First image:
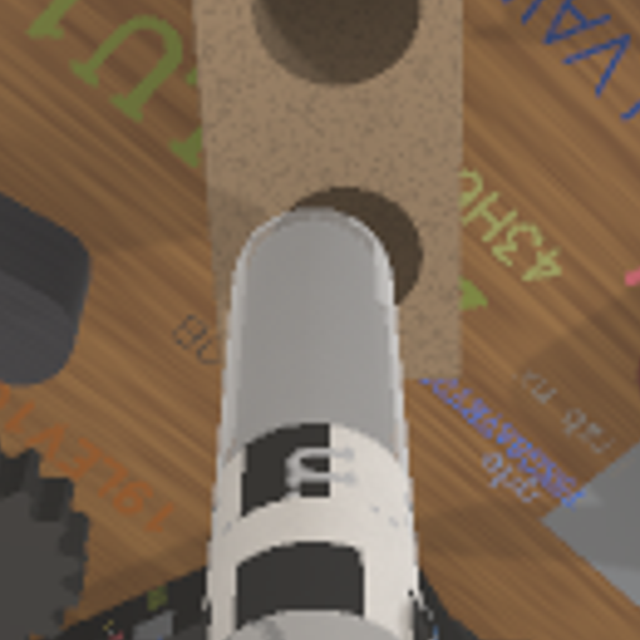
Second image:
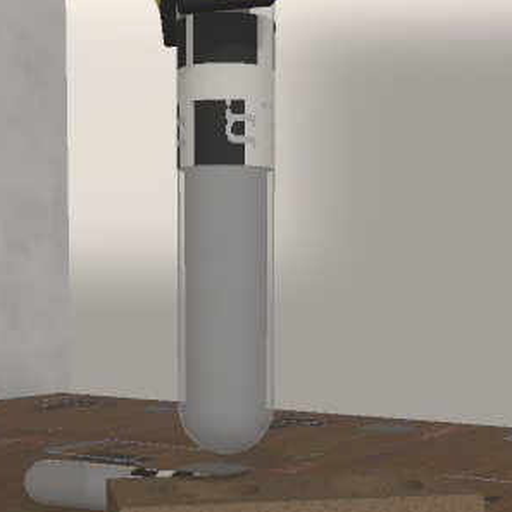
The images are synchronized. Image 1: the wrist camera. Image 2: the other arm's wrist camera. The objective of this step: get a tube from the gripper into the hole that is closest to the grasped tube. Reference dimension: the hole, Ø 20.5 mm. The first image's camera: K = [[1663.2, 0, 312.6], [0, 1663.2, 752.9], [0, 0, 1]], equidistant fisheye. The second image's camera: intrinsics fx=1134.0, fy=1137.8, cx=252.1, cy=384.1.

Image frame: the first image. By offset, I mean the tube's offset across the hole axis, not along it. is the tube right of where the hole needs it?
no
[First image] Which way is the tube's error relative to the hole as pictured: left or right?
Left
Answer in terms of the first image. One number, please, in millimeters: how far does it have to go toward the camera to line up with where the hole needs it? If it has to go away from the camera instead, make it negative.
-4.1 mm
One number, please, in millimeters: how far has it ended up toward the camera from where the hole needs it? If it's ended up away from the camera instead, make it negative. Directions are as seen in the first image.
+4.1 mm
